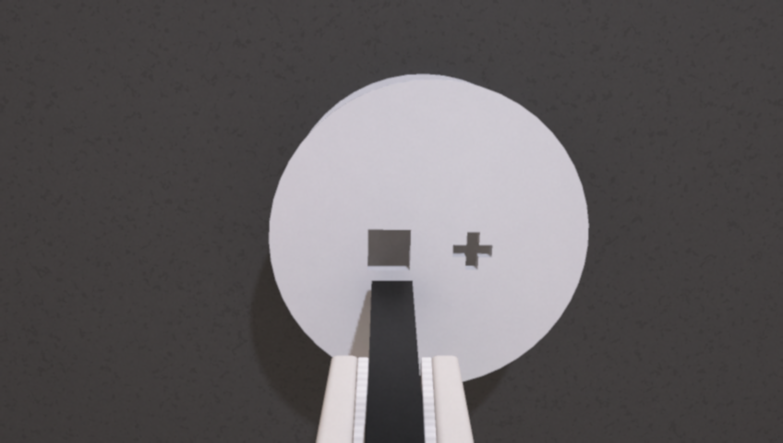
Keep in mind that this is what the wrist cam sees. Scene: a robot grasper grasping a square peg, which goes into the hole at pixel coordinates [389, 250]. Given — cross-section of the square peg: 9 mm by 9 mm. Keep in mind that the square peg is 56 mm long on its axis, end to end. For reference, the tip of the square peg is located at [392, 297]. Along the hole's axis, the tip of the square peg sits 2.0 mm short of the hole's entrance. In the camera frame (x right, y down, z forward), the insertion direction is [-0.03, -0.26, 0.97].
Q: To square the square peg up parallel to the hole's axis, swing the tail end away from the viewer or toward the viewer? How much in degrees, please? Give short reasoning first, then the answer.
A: If it were straight, the square peg would be seen about 22° from end-on
It's seen about 33° from end-on
Its tail end leans 33 - 22 = 11° away from the viewer, so its leading end points toward the viewer
Final answer: Toward, 11°
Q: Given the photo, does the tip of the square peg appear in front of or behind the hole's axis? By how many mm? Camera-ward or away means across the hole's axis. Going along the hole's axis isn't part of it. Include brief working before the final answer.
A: Leading end at [392, 297], hole at [389, 250]
Gap along the axis ≈ 2.0 mm
Pushed straight in, it lands at [391, 293]
Its miss has a component of 43.7 px away from the viewer
Scale that way ≈ 4.2 px/mm
Offset = 43.7 / 4.2 = 10.4 mm
Final answer: Behind, 10.4 mm
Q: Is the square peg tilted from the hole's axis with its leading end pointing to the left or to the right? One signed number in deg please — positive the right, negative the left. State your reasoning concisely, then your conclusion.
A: Leading end at [392, 297]
30 mm back along its center line: [393, 388]
If it were straight, that would be at [396, 362]
The difference has a component of 4.6 px to the left
At about 5.6 px/mm, that's 4.6 / 5.6 = 0.8 mm
Its tail end leans asin(0.8 / 30) = 2° that way, so its leading end points to the right
Final answer: 2
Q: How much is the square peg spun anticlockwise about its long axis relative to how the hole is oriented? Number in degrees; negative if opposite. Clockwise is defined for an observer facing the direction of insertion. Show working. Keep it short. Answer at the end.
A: Across its leading end, its midline runs from [371, 297] to [412, 297]
Matched to the hole, that would run from [371, 296] to [412, 297]
So it's rolled about 1° anticlockwise
Final answer: 1
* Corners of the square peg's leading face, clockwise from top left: [371, 280], [412, 279], [411, 313], [372, 314]
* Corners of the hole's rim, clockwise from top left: [368, 229], [411, 229], [409, 270], [367, 270]
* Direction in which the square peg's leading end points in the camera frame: [-0.02, -0.43, 0.90]
